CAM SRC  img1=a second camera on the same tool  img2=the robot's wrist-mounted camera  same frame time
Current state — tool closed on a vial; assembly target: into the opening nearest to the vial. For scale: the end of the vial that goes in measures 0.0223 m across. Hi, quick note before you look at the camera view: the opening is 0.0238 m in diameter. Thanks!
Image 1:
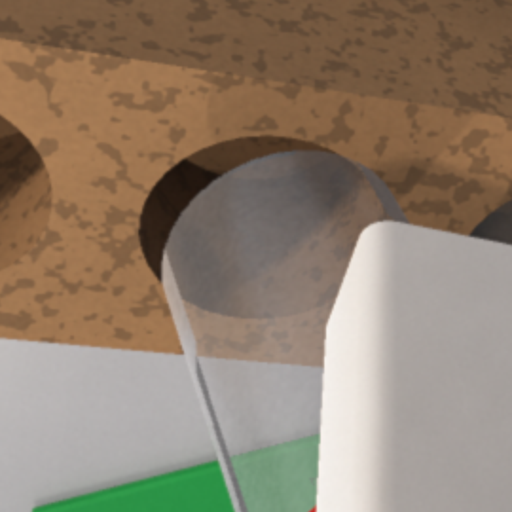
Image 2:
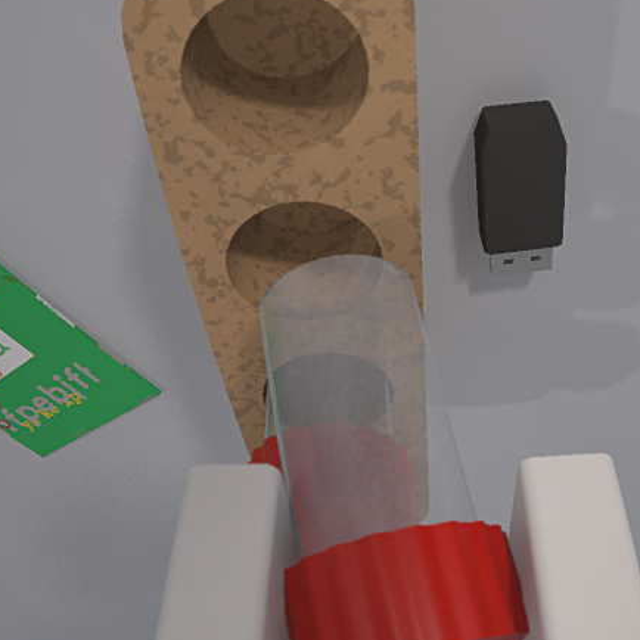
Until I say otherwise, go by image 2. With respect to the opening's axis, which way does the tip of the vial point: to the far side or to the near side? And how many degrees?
near side, 10.7°
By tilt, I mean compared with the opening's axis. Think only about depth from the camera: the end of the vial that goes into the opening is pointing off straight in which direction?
Toward the camera
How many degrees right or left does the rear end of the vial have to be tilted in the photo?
8.9° left.
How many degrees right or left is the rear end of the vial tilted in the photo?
8.9° right.
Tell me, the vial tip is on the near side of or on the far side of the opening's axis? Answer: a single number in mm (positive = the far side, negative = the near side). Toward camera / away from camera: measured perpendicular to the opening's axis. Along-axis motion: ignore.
0.0
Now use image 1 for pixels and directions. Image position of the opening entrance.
[263, 232]
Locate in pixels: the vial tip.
[282, 248]
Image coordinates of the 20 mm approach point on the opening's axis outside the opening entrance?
[270, 387]
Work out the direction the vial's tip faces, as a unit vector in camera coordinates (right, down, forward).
[-0.37, -0.53, 0.76]
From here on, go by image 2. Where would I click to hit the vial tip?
[335, 299]
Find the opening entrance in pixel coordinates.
[304, 265]
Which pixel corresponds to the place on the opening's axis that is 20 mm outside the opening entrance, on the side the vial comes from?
[301, 365]
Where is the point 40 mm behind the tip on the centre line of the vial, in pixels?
[395, 569]
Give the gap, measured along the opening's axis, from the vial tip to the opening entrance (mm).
7.3 mm
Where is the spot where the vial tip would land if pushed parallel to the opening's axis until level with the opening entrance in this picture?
[335, 265]
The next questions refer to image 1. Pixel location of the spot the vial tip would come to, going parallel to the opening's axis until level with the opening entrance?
[279, 197]
